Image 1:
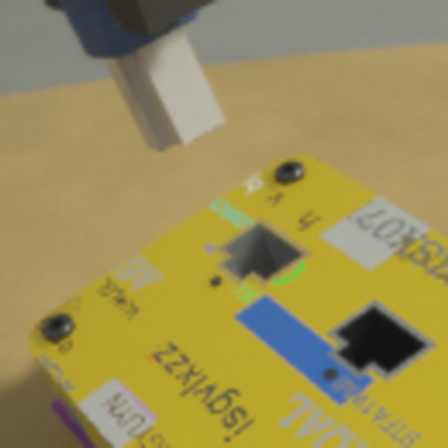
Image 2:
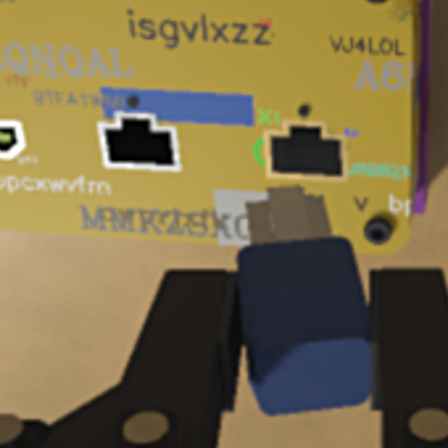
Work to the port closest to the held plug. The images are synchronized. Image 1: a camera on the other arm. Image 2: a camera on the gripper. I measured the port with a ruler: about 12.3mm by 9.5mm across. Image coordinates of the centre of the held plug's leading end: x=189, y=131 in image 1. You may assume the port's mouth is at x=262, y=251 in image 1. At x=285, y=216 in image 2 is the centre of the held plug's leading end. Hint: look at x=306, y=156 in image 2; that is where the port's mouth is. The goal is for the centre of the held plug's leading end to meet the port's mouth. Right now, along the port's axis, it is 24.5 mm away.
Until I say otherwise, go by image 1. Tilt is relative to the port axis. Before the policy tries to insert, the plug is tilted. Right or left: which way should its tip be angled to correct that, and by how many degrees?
Left, 5 degrees
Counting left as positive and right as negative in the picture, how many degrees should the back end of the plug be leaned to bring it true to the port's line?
-5°
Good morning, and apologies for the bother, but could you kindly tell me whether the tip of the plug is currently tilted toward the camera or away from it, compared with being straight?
Toward
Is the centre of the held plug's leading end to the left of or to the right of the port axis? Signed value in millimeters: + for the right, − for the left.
-3.7
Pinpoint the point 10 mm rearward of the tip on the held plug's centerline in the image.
x=158, y=68
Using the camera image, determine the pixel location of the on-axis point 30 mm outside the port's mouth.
x=202, y=89
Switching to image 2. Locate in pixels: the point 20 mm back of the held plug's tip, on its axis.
x=299, y=297
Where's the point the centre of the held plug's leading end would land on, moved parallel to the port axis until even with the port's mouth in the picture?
x=312, y=138
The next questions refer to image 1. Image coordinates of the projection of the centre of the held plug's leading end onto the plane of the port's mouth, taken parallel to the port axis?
x=239, y=260
